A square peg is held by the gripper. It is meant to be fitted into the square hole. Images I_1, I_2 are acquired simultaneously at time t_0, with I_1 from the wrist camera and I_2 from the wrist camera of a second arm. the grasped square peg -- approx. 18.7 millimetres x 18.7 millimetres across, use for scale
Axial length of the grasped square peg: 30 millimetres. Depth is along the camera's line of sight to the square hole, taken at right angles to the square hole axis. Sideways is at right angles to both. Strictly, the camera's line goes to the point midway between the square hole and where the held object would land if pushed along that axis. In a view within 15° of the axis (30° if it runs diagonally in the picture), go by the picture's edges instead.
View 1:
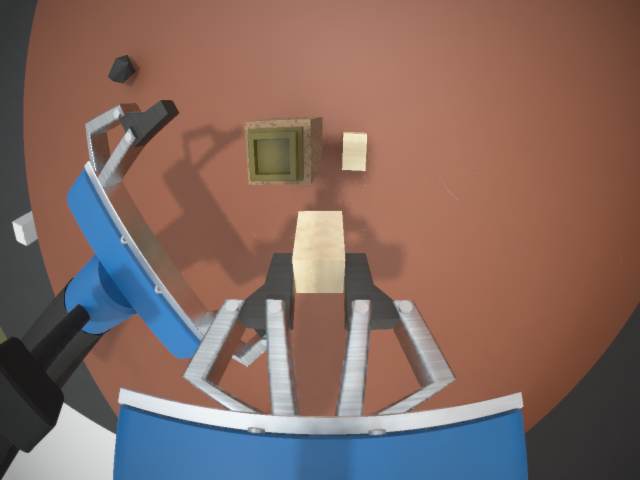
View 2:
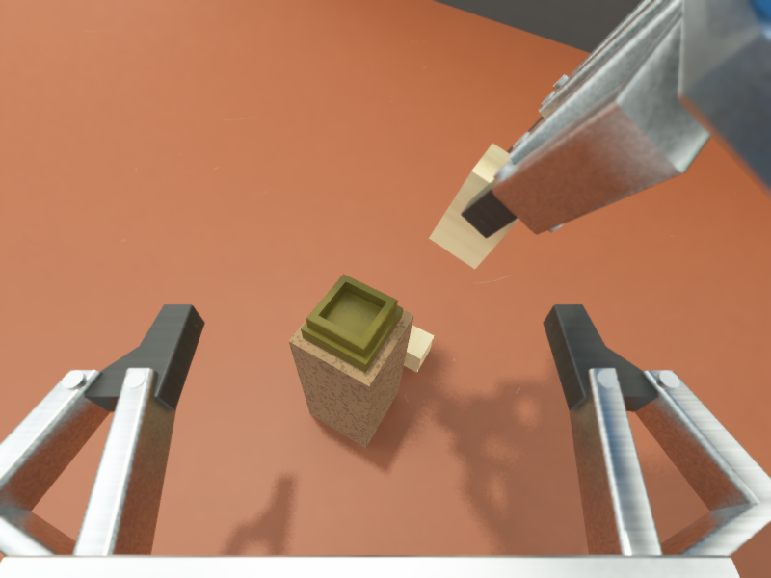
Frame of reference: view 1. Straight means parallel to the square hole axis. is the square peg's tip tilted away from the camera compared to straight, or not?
no
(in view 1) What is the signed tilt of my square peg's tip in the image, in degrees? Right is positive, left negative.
-11.0°
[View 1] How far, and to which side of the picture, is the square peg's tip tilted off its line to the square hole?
11.0° to the left
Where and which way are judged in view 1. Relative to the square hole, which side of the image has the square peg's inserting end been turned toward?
Left
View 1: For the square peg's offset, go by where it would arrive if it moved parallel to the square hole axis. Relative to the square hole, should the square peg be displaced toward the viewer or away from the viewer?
Toward the viewer
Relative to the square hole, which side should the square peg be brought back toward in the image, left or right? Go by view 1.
Left
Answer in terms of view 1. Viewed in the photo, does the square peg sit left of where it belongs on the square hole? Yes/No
No
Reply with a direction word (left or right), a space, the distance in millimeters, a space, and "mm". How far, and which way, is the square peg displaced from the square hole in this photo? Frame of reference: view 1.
right 39 mm
